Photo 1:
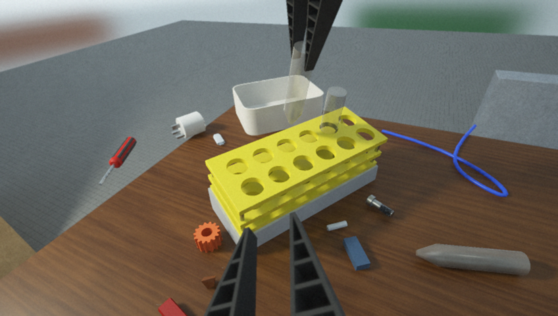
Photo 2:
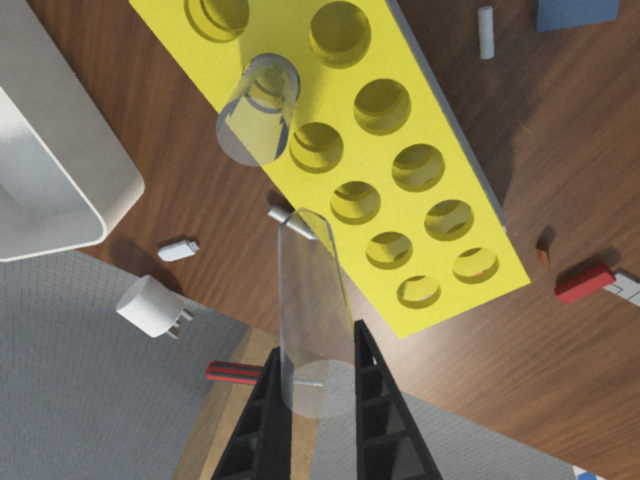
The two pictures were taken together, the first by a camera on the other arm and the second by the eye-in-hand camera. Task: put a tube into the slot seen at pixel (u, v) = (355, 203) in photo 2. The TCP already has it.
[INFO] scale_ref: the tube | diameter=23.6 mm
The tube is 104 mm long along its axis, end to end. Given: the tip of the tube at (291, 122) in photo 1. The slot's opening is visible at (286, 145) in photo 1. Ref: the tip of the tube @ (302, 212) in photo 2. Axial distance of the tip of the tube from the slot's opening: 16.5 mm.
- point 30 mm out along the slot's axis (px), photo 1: (288, 126)
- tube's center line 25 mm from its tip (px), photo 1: (293, 107)
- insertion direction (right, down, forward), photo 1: [-0.05, 0.69, 0.72]
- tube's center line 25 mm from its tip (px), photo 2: (305, 240)
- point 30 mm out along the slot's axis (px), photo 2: (358, 237)
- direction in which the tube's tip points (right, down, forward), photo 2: [-0.11, -0.52, 0.85]
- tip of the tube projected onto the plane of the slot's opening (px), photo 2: (304, 195)
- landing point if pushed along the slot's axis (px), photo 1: (289, 132)
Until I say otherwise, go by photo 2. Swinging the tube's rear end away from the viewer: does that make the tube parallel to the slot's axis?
yes
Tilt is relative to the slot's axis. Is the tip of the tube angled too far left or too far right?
Too far left
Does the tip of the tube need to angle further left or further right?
Further right
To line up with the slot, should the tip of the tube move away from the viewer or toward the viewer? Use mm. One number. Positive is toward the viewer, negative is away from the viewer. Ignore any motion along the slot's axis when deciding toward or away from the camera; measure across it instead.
-5
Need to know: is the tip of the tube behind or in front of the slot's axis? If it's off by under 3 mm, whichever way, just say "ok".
in front
